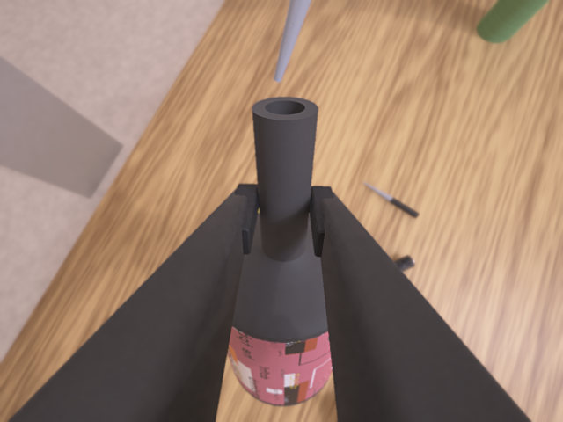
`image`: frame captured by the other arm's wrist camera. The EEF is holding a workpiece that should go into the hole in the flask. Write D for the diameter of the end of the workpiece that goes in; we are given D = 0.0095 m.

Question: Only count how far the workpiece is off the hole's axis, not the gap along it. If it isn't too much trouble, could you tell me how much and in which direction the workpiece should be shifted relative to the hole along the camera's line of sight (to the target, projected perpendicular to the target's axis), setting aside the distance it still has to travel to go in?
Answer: 4.0 mm toward the camera
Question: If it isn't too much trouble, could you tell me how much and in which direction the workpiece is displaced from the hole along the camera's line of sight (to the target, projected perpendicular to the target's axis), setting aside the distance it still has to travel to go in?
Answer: 4.0 mm away from the camera
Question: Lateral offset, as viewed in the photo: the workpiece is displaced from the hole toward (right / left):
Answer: Left
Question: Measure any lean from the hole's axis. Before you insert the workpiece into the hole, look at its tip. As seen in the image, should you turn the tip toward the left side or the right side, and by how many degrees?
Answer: The right side, 18 degrees
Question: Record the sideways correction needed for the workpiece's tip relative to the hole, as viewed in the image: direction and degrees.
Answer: Right, 18°
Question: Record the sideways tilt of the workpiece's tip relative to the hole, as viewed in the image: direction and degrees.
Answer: Left, 18°
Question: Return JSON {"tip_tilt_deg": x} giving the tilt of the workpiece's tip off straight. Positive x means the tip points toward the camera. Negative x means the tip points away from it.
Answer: {"tip_tilt_deg": 3}
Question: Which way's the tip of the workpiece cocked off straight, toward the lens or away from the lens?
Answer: Toward
